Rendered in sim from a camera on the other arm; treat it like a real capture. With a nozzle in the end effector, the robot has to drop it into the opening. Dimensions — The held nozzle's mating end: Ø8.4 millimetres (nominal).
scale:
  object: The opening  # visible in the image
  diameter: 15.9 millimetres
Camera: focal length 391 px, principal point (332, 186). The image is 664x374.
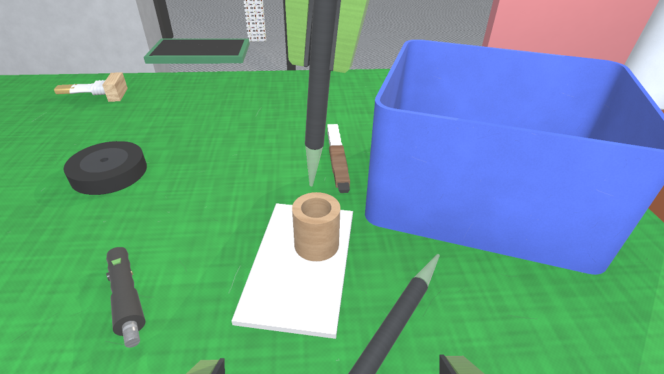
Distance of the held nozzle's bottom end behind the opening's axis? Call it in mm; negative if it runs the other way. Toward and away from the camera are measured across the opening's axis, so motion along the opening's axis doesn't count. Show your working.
Tip at (311, 185), opening at (316, 207)
Gap along the axis ≈ 10.3 mm
Pushed straight in, it lands at (311, 200)
Its miss has a component of 6.8 px away from the viewer
Scale that way ≈ 1.24 px/mm
Offset = 6.8 / 1.24 = 5.5 mm
Answer: 5.5

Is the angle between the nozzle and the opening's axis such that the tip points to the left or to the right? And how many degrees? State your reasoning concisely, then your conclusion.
Tip at (311, 185)
50 mm back along its center line: (318, 93)
If it were straight, that would be at (309, 95)
The difference has a component of 9.2 px to the right
At about 2.27 px/mm, that's 9.2 / 2.27 = 4.1 mm
Its top leans asin(4.1 / 50) = 5° that way, so its tip points to the left
Answer: 5° left

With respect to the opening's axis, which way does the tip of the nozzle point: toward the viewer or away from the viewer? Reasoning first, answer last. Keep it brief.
If it were straight, the nozzle would be seen about 52° from end-on
It's seen about 54° from end-on
Its top leans 54 - 52 = 2° away from the viewer, so its tip points toward the viewer
Answer: toward

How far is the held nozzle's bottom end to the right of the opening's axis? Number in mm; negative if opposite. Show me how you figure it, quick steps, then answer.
Tip at (311, 185), opening at (316, 207)
Gap along the axis ≈ 10.3 mm
Pushed straight in, it lands at (311, 200)
Its miss has a component of 4.6 px to the left
Scale that way ≈ 1.9 px/mm
Offset = 4.6 / 1.9 = 2.4 mm
Answer: -2.4
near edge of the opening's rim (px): (316, 217)
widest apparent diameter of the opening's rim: 30 px
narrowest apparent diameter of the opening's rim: 20 px
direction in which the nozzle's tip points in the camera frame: [-0.09, 0.81, 0.58]
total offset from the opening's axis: 6.0 mm
